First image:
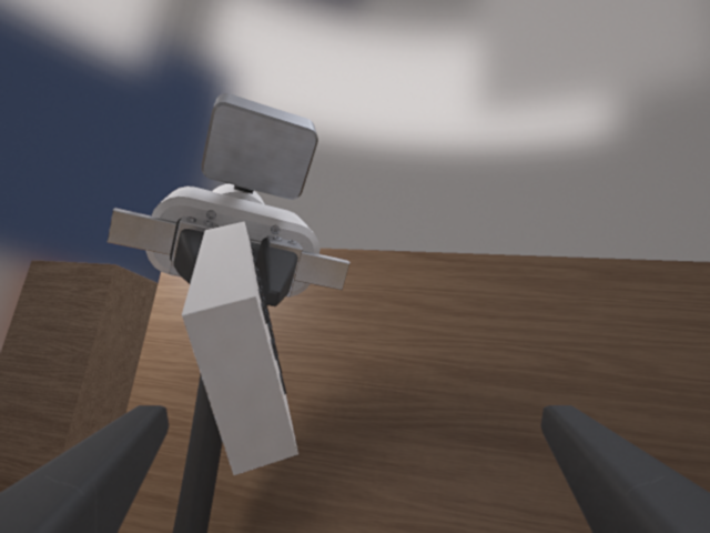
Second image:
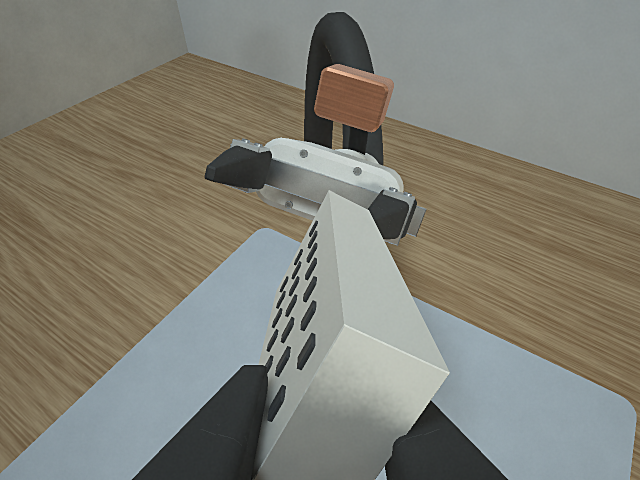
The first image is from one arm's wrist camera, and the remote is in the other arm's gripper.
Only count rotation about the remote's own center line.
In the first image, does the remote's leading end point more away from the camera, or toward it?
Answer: Toward

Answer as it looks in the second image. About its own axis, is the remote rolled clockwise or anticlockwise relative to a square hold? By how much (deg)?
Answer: Clockwise, 27°
